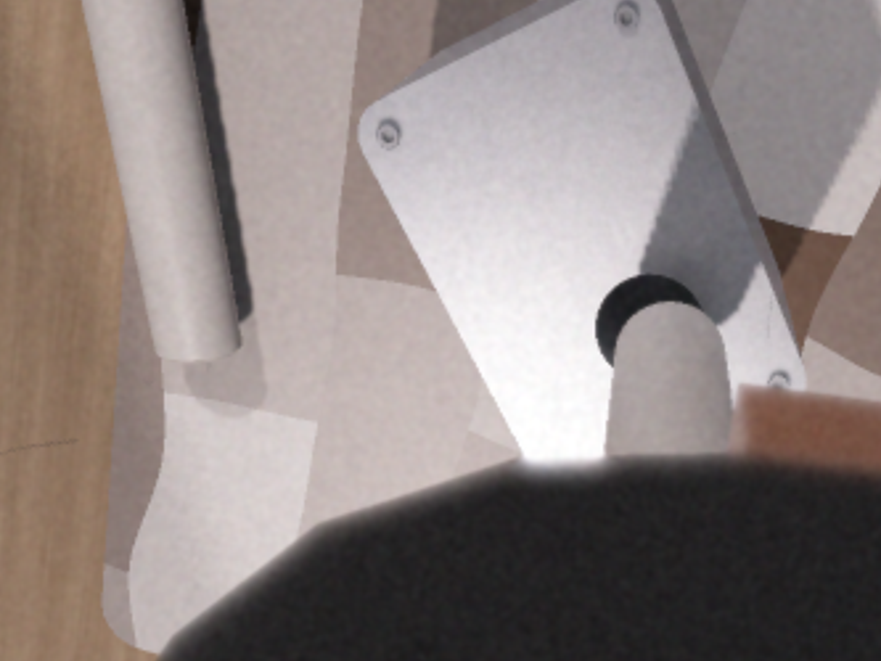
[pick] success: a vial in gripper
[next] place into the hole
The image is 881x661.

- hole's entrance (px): [650, 330]
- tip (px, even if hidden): [670, 356]
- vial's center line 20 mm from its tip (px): [670, 391]
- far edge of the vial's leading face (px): [668, 404]
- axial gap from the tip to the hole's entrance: 13.2 mm
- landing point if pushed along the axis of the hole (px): [670, 332]
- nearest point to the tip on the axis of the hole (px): [649, 353]
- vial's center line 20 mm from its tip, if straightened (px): [670, 396]
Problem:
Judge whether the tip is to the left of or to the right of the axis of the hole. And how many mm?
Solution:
right, 3.7 mm
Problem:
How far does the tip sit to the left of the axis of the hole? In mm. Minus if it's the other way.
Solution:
-3.7
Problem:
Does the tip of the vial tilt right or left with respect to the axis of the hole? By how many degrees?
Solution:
0°
